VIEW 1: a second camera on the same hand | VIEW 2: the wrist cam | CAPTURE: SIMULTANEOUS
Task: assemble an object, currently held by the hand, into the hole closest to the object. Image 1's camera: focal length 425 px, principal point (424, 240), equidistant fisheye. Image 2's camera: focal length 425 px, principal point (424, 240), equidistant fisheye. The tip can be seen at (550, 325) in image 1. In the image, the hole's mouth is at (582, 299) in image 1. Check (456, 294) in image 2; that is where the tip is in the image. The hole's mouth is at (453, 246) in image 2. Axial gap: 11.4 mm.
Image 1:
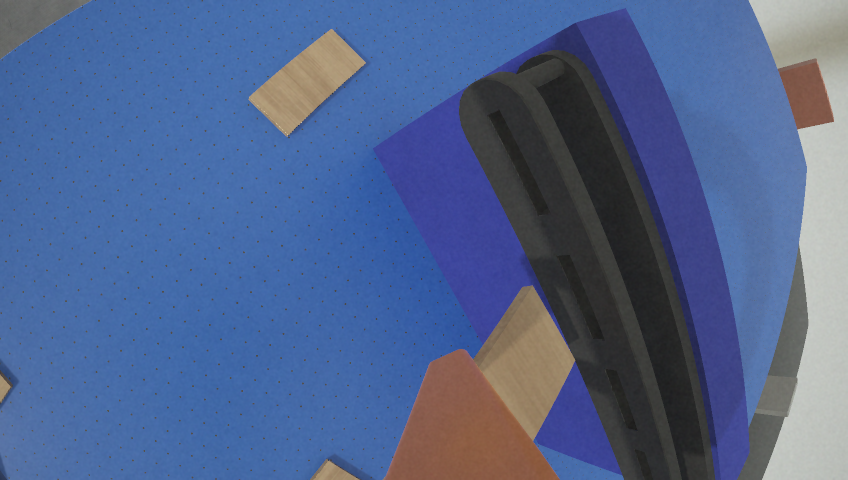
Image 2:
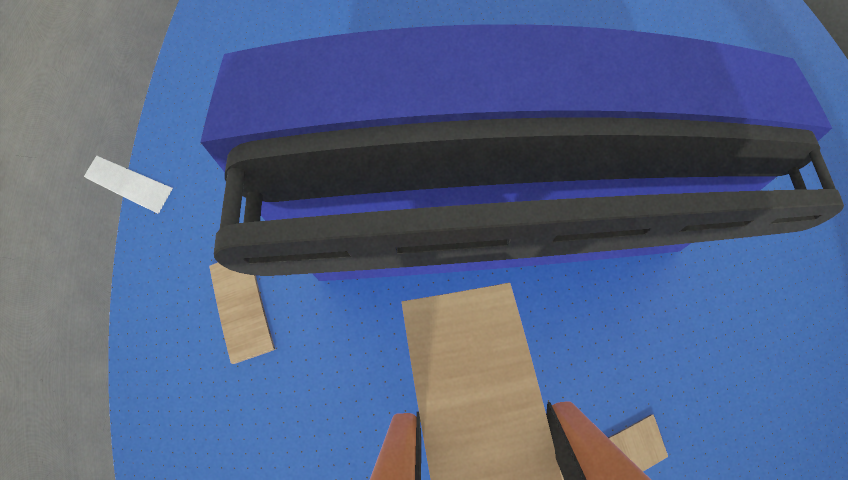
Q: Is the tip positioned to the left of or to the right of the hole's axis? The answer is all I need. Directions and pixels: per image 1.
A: left
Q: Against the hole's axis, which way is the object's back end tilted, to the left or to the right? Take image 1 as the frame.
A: right
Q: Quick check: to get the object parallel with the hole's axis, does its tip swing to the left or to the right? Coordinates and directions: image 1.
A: right
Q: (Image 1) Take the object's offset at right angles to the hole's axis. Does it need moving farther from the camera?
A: No.
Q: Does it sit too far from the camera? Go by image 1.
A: Yes.
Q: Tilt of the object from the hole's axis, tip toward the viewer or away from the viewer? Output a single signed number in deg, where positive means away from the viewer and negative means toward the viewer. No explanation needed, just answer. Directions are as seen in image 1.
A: 6
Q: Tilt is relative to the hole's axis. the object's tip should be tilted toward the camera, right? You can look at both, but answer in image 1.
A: yes
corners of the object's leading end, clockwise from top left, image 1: (522, 286), (533, 284), (575, 359), (565, 359)
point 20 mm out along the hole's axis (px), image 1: (537, 348)
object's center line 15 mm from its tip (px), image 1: (525, 368)
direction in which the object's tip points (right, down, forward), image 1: [0.56, -0.57, 0.60]
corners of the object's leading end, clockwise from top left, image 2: (401, 300), (510, 282), (508, 287), (402, 306)
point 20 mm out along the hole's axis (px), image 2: (461, 327)
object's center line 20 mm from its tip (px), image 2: (473, 373)
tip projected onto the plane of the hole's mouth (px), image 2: (452, 250)
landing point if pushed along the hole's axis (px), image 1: (575, 298)
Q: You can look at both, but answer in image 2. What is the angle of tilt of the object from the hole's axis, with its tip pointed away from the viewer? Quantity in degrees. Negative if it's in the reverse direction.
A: 11
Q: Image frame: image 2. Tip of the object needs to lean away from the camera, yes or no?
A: No
